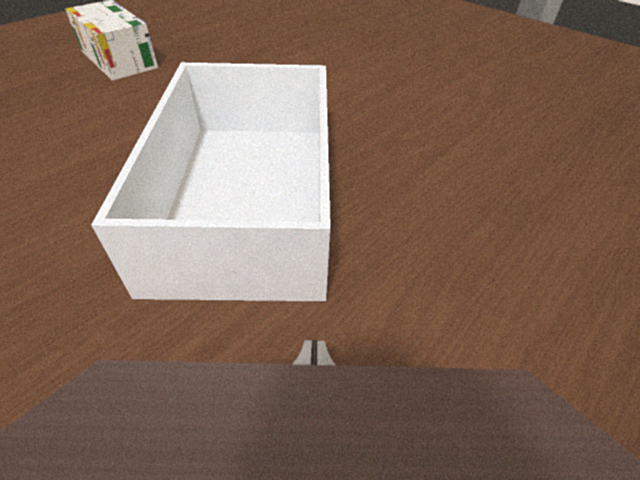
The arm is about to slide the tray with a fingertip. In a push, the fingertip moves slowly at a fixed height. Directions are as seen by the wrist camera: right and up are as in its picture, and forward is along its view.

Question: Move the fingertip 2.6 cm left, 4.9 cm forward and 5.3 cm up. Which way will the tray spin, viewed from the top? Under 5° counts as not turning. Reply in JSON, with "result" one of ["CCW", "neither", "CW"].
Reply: {"result": "neither"}
